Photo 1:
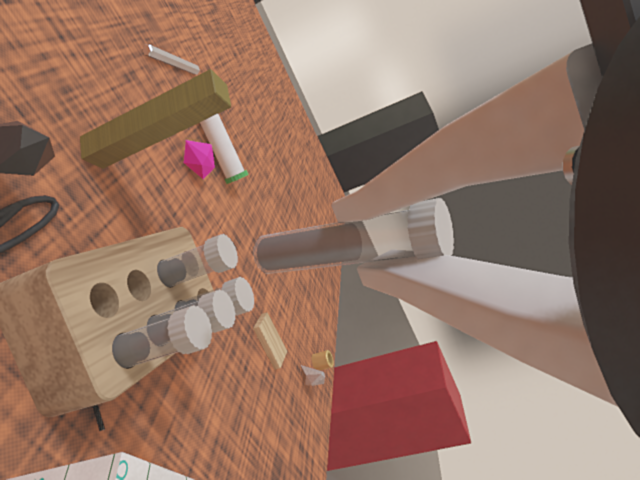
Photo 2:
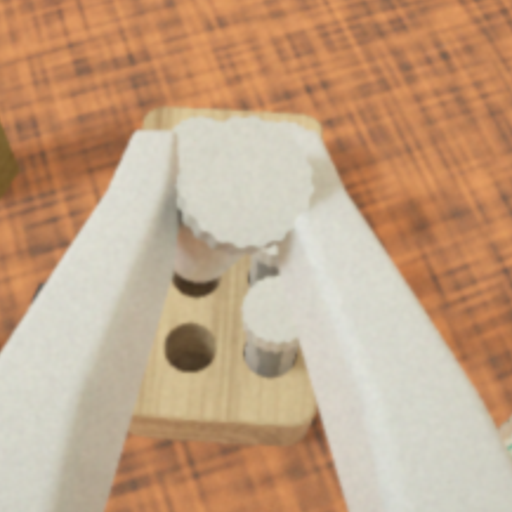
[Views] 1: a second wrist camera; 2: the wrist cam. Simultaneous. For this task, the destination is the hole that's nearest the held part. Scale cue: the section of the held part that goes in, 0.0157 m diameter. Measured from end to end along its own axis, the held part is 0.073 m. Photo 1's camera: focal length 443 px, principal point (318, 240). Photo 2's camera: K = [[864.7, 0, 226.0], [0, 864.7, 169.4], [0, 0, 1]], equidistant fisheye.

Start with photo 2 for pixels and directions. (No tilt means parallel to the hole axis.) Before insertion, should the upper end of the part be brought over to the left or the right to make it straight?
left
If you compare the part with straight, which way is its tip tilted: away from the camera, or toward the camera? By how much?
Away from the camera, 17 degrees
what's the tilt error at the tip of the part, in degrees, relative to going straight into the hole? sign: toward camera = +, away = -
-17°
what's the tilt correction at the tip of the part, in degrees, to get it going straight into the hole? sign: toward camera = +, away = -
+17°
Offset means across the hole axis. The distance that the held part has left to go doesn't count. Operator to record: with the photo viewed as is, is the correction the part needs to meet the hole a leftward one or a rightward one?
Leftward
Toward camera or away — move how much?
2.9 mm away from the camera.
